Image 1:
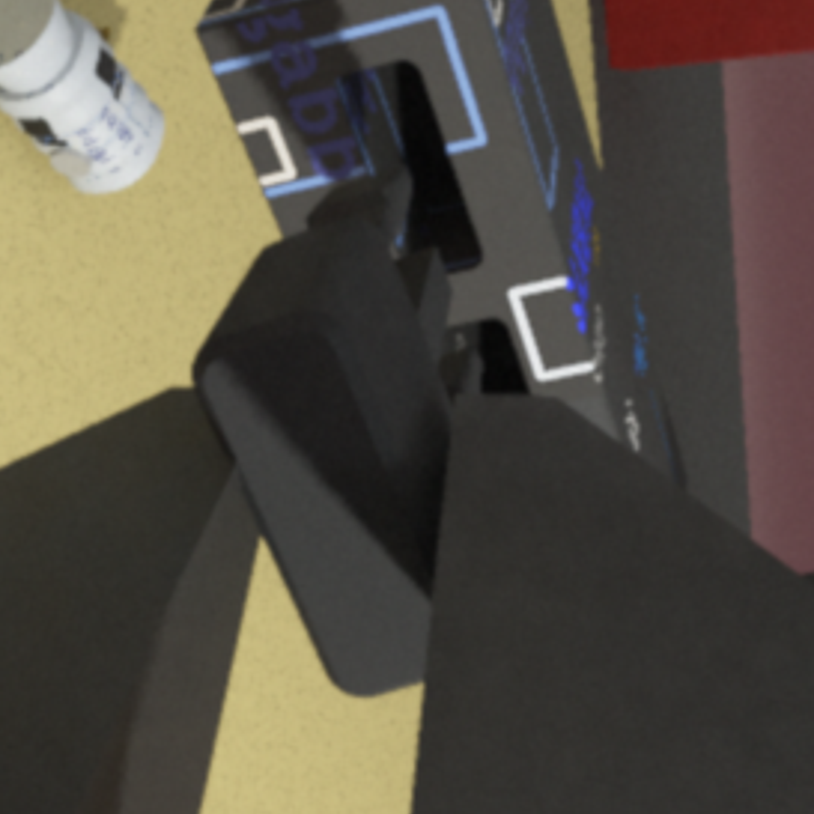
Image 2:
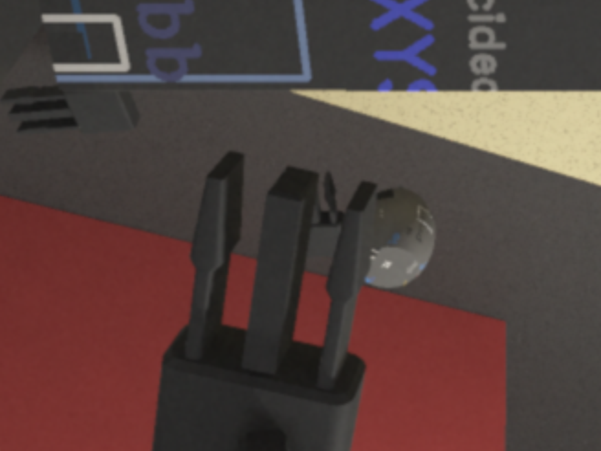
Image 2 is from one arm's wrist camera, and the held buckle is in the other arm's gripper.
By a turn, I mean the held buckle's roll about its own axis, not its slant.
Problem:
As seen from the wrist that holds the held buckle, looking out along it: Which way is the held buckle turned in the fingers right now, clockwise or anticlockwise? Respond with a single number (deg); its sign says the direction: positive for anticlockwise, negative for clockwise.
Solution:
+21
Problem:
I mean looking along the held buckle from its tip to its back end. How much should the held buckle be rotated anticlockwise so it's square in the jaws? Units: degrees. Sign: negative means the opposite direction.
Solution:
+21
